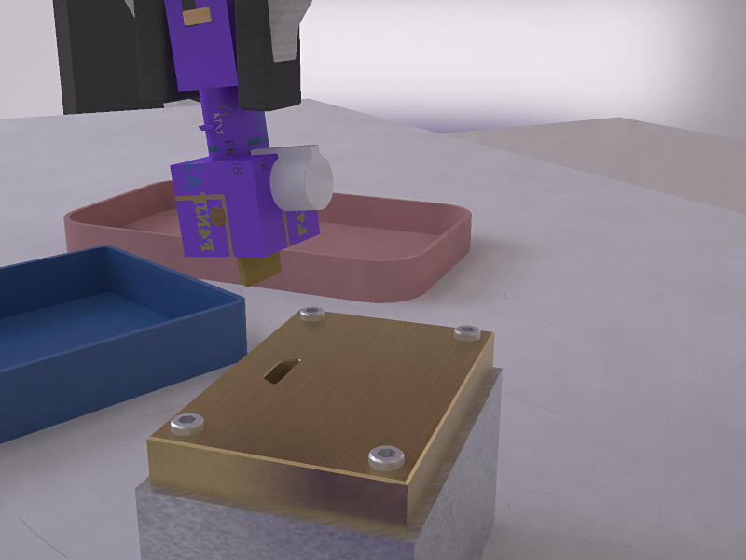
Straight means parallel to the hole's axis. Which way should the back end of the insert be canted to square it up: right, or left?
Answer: It should be canted right.
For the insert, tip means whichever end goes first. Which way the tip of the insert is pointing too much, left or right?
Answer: It points too much to the right.
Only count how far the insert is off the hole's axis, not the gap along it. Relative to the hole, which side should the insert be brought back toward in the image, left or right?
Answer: Right
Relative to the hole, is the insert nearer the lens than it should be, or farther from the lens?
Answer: Farther
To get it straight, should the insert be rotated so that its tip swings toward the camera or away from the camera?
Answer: Away from the camera
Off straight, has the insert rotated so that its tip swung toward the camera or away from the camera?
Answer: Toward the camera
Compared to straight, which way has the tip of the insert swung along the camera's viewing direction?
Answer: Toward the camera
